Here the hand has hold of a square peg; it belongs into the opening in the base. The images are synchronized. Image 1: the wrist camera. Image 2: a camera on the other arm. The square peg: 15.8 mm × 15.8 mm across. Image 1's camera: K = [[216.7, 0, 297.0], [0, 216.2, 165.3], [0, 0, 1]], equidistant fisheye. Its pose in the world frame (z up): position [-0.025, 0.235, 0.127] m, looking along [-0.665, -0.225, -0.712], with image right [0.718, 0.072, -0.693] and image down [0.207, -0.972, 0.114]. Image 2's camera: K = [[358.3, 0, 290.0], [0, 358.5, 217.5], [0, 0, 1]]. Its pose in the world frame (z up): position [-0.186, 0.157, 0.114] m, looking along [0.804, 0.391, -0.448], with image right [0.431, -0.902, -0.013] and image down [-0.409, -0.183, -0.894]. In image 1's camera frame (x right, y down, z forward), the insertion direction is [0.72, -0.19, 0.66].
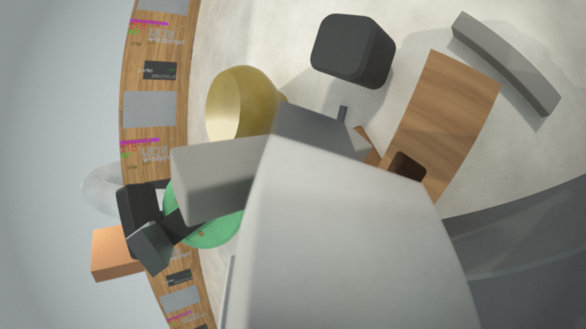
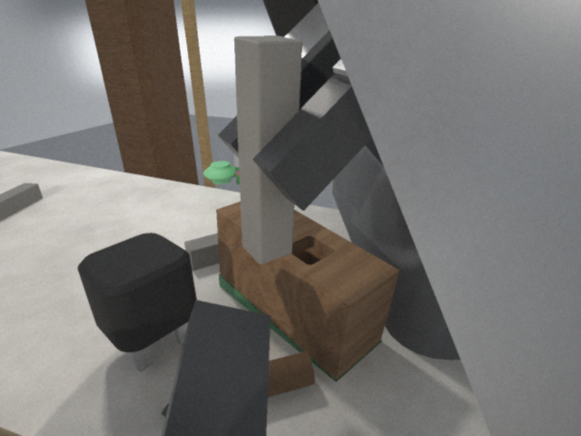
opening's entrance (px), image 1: (404, 174)
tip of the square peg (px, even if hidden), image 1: (353, 148)
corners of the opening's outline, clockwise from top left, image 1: (398, 149), (428, 170), (409, 199), (381, 178)
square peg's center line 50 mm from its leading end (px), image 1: (267, 167)
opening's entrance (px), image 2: (309, 249)
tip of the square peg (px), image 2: (266, 249)
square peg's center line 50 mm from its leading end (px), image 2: (267, 132)
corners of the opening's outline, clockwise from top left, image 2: (282, 247), (309, 234), (336, 251), (309, 266)
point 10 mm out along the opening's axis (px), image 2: (311, 231)
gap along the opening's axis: 11 mm
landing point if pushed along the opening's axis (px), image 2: (266, 270)
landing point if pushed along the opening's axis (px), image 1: (364, 145)
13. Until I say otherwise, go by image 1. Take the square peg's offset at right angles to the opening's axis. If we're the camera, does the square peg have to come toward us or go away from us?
toward us
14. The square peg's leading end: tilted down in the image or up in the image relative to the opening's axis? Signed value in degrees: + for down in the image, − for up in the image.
1
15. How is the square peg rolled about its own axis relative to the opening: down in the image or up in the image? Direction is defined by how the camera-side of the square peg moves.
down
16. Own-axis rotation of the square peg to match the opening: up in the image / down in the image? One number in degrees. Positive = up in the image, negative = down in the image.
8
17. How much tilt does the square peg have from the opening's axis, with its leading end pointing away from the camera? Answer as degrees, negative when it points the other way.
-1
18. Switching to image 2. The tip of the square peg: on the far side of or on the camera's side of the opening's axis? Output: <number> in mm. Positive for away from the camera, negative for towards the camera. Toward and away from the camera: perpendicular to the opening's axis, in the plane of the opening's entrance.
-18
